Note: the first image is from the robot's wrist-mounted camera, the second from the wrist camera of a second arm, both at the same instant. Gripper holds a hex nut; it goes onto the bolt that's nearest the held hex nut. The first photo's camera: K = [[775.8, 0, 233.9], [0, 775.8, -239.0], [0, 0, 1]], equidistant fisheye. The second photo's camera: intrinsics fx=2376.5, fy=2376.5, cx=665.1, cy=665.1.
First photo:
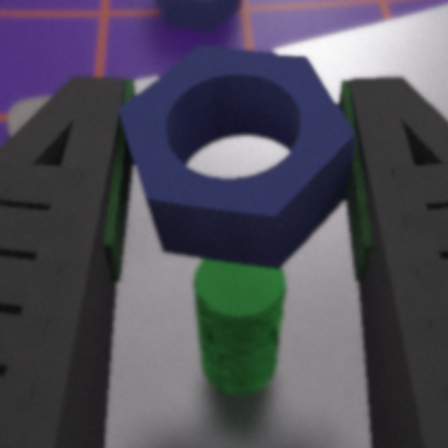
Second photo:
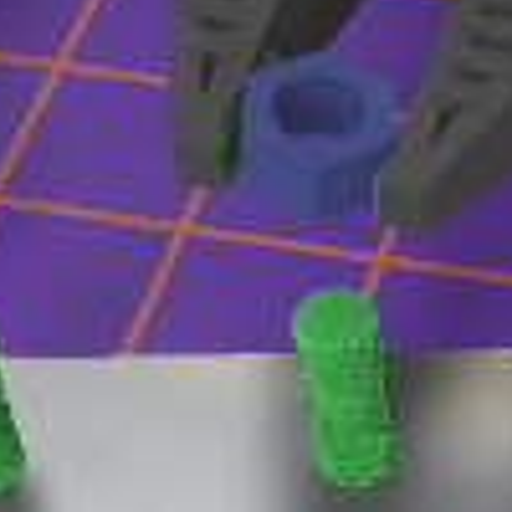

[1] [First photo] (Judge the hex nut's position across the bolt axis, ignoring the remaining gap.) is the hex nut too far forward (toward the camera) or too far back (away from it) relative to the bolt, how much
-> too far forward, 2.1 mm
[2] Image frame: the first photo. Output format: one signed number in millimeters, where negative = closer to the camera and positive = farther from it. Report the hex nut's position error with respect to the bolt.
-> -2.1
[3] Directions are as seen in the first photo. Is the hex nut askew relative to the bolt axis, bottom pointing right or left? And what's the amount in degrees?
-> 4.9 deg right
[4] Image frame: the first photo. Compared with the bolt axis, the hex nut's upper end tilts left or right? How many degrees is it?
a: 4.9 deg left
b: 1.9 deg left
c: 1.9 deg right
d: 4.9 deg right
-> a
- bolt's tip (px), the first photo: (240, 279)
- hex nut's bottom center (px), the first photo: (241, 184)
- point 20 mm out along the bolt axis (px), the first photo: (241, 174)
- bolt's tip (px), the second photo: (334, 316)
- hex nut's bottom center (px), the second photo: (320, 166)
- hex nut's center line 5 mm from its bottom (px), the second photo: (319, 132)
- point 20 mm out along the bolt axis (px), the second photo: (315, 189)
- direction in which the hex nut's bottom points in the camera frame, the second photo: [-0.10, 0.57, 0.82]
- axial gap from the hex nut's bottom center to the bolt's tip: 21.5 mm
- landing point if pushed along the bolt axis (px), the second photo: (340, 304)
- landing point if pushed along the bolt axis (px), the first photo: (240, 296)
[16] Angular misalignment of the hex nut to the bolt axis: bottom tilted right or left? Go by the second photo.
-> left
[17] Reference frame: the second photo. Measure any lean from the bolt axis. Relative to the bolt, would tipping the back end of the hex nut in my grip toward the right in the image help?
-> No
